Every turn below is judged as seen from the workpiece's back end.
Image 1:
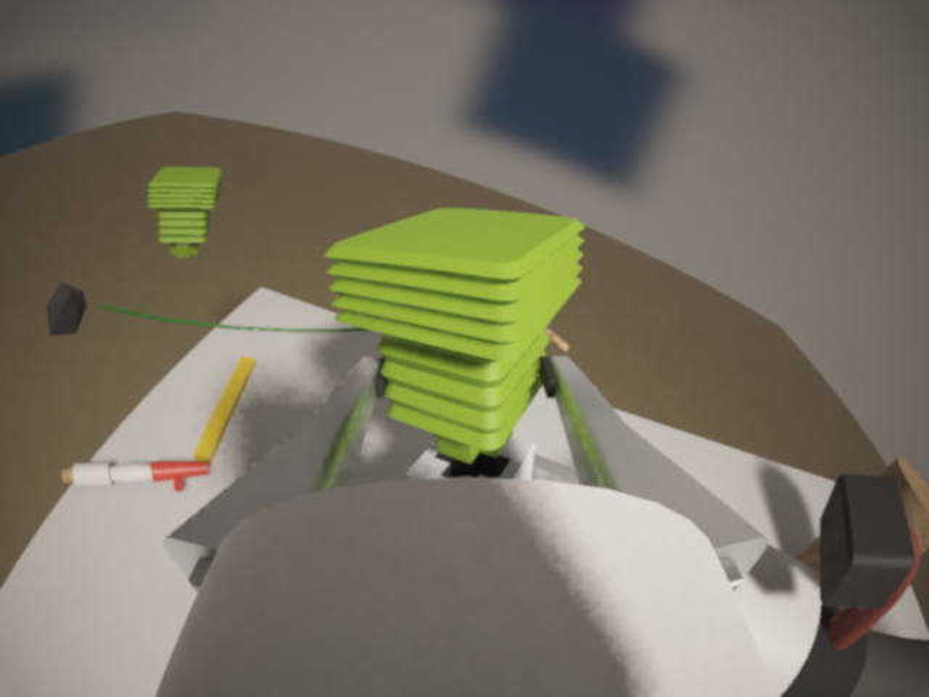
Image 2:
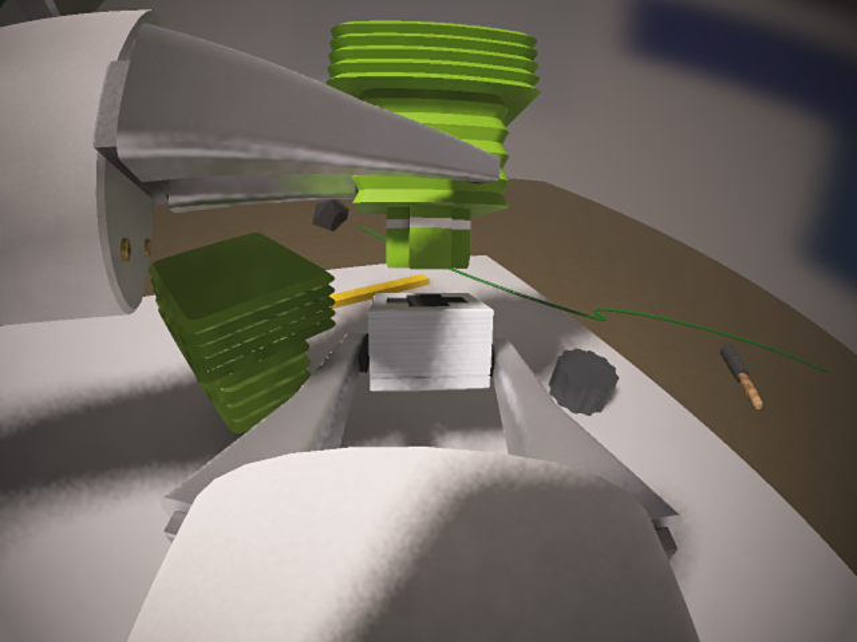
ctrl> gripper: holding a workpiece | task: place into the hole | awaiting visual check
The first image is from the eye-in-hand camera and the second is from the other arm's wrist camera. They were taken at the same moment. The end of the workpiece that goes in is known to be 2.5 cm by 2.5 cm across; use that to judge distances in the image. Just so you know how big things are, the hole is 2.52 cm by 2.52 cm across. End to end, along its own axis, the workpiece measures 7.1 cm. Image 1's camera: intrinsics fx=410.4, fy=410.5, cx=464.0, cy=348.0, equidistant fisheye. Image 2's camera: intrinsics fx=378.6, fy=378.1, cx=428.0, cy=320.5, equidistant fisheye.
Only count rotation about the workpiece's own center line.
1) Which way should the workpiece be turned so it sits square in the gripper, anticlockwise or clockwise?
anticlockwise
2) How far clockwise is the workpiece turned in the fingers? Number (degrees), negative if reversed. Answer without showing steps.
29
